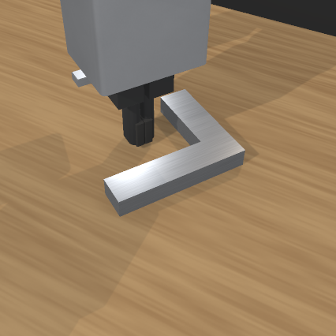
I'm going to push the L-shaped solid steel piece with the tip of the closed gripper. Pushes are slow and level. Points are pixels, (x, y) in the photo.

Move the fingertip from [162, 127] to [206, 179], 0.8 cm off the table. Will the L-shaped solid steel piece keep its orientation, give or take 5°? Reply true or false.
true
